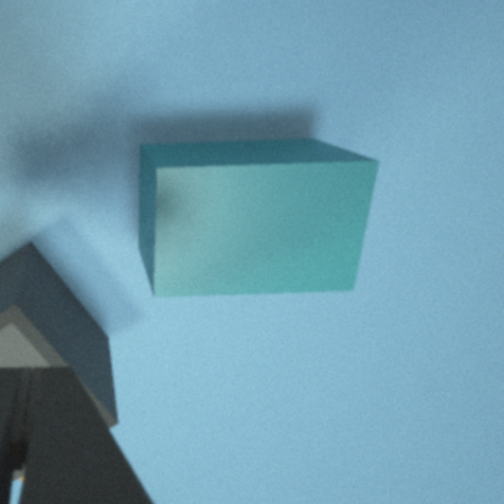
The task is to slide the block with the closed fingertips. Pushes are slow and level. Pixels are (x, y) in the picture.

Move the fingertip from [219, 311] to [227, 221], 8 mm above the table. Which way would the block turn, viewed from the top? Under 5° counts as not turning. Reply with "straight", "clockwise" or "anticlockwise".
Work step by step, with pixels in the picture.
In the picture, it goes mostly up.
The center of mass is at [239, 212]. Projected to the push's height, it's at [228, 202].
The push's line passes through the center of mass.
Pushing up, through the center of mass, slides it with almost no turn.
Answer: straight
